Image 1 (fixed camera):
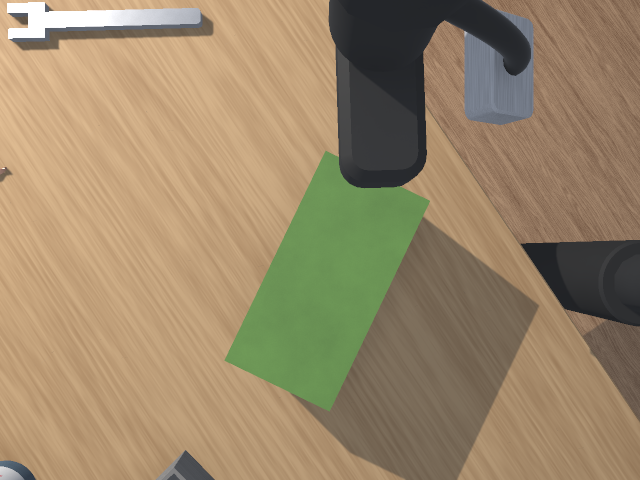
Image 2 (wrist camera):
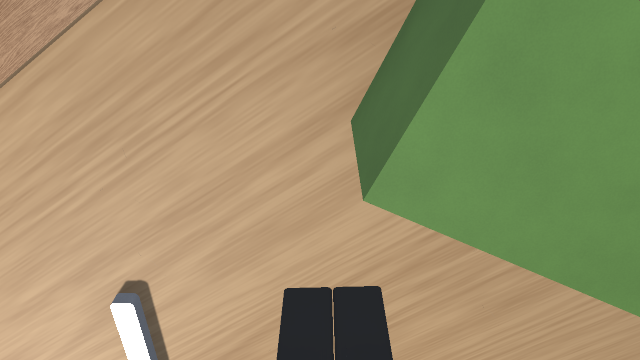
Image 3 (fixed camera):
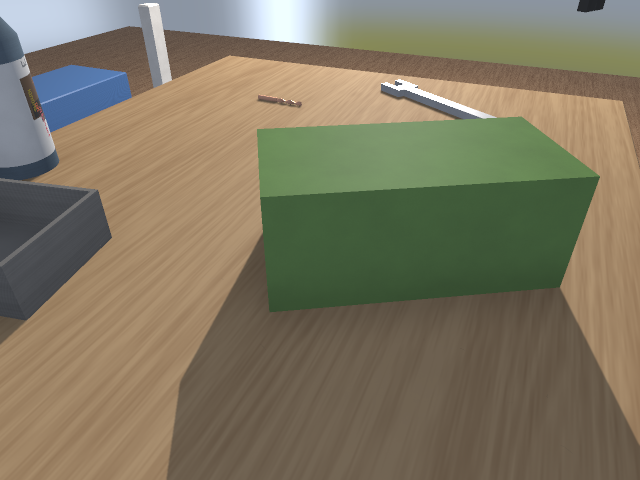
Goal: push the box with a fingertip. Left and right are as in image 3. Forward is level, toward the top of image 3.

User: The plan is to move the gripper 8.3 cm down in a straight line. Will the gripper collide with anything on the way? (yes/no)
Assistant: no
